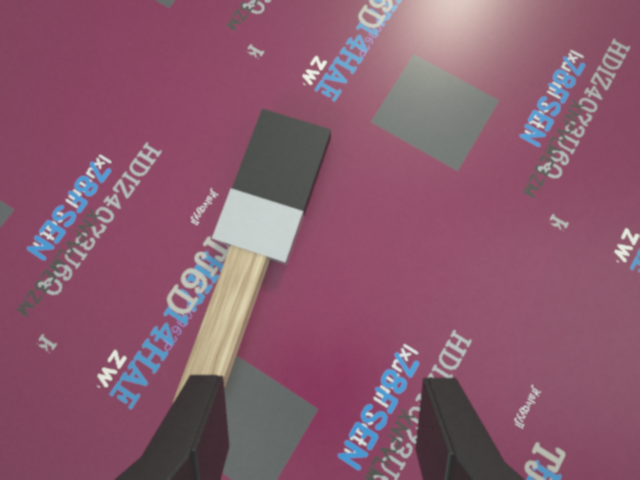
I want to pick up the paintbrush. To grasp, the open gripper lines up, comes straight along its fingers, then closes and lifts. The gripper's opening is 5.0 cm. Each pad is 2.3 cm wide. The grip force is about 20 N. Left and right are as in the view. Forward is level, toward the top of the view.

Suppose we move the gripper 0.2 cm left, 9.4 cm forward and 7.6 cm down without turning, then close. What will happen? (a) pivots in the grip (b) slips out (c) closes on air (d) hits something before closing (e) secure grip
d

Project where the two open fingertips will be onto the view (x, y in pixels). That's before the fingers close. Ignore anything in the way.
[267, 169] and [370, 170]

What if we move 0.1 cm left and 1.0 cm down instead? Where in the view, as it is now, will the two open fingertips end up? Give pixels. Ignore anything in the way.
[231, 403] and [407, 405]

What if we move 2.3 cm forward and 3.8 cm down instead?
[253, 319] and [391, 320]
